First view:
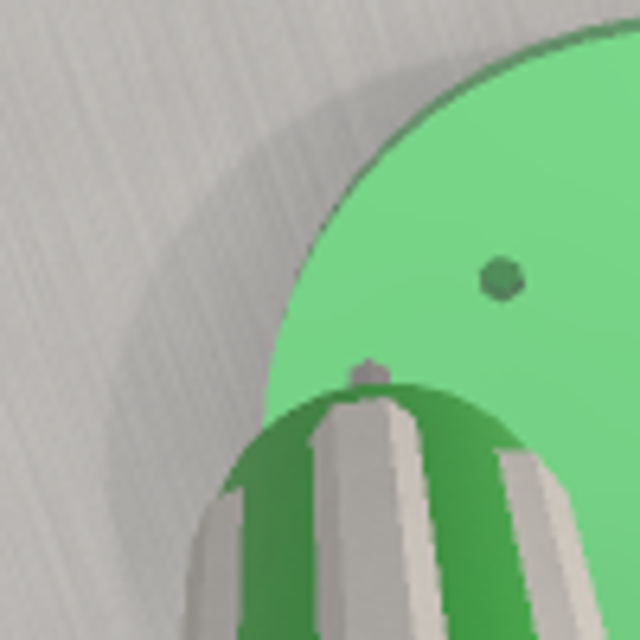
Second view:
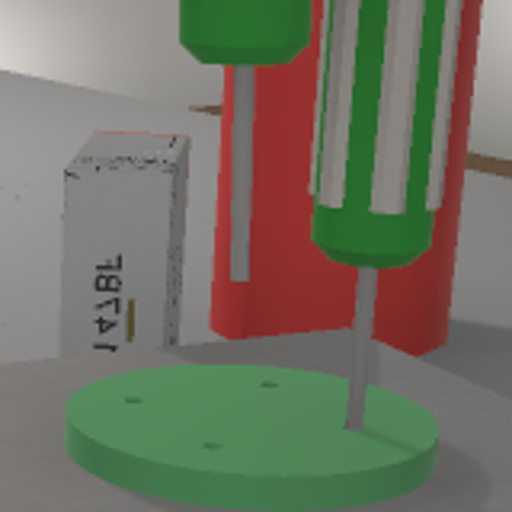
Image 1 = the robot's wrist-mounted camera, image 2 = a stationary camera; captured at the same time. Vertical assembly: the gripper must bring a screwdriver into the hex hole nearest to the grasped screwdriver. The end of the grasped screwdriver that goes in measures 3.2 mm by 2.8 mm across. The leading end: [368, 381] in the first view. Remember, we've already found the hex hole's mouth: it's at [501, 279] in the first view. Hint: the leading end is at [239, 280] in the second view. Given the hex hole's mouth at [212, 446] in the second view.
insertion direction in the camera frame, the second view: [-0.04, 0.92, 0.38]
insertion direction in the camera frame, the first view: [0.00, -0.25, 0.97]
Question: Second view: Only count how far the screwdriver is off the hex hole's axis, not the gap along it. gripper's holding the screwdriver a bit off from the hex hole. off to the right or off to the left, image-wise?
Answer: to the right
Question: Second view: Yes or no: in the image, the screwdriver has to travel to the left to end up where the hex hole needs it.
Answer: Yes
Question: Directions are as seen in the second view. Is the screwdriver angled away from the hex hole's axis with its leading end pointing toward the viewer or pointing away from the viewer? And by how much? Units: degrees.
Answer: toward, 3.7°
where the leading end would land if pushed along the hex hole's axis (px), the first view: [389, 268]
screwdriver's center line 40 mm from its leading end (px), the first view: [387, 571]
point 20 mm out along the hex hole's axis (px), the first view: [497, 351]
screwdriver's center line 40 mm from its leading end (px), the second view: [245, 22]
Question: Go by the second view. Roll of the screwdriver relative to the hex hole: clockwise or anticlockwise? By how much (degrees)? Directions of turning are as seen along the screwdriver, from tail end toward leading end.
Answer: Hard to tell from this view: somewhere between 27.0° clockwise and 10.0° anticlockwise. I'd look again from closer, or from another side.
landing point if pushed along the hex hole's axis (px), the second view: [227, 462]
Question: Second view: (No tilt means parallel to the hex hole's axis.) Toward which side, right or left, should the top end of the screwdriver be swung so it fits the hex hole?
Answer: right
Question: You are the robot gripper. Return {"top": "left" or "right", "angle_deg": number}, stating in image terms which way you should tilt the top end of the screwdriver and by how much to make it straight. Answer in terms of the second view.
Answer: {"top": "right", "angle_deg": 2.5}
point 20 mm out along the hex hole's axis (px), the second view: [219, 331]
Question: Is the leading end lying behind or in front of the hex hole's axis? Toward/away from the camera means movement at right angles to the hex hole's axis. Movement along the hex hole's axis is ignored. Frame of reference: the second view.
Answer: in front
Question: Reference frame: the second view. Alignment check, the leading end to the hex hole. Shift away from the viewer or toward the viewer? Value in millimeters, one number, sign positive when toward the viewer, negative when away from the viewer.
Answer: -8.1
